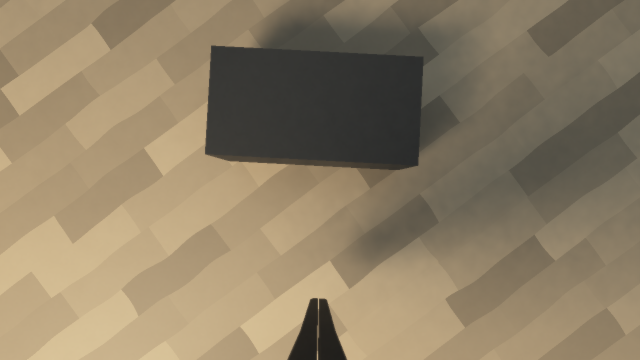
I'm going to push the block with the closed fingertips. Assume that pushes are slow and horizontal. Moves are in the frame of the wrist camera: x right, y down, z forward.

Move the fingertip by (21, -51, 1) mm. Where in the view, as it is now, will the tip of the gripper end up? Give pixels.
(390, 133)

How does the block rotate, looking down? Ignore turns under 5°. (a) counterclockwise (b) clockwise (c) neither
a

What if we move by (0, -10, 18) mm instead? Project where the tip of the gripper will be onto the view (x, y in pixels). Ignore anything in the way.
(318, 258)
